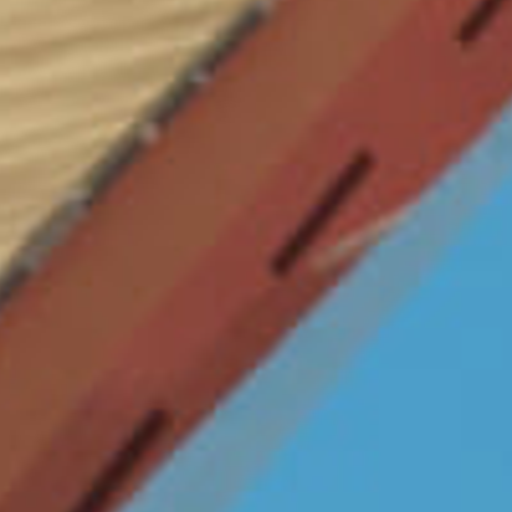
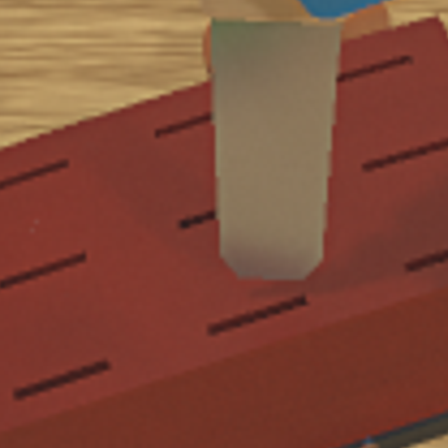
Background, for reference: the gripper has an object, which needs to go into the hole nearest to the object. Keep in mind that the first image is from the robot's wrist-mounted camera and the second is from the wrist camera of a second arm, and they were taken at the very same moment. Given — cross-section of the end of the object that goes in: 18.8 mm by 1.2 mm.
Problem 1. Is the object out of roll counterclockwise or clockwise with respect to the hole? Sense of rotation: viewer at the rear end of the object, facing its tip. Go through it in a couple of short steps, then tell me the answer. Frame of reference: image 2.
Across its tip, its midline runs from [239, 276] to [303, 278]
Matched to the hole, that would run from [240, 285] to [301, 270]
So it's rolled about 17° clockwise
Final answer: clockwise
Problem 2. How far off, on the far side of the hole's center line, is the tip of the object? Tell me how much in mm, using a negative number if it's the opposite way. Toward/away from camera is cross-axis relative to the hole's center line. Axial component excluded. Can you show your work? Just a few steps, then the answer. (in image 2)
Image 2: tip at [271, 277], hole at [257, 315]
Image 1: tip at [355, 239], hole at [323, 212]
Let g be the gap along the axis, d the offset away from image 2's camera, and s the offset to the right in image 2
s ≈ 4.6 mm
In image 2 it looks 6.0 mm out along the axis: 0.6 g + 0.8 d - 0.01 s = 6.0
In image 1 it looks 3.5 mm across the axis (down is positive): 0.9 d + 0.43 s = 3.5
Solving: g = 7.8 mm, d = 1.7 mm
Final answer: 1.7
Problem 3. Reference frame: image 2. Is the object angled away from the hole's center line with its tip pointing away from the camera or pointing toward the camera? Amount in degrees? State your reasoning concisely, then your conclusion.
Tip at [271, 277]
50 mm back along its center line: [273, 110]
If it were straight, that would be at [220, 88]
The difference has a component of 30.8 px toward the camera
At about 4.3 px/mm, that's 30.8 / 4.3 = 7.2 mm
Its rear end leans asin(7.2 / 50) = 8° that way, so its tip points away from the camera
Final answer: away, 8°
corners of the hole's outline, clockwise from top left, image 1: [364, 145], [378, 162], [282, 283], [266, 265]
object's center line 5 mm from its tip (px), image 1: [377, 229]
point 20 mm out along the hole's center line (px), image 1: [443, 173]
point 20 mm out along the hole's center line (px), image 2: [237, 251]
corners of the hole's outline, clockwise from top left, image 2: [206, 326], [304, 294], [307, 304], [209, 336]
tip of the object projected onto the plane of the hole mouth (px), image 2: [277, 301]
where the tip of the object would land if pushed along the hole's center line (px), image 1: [310, 252]
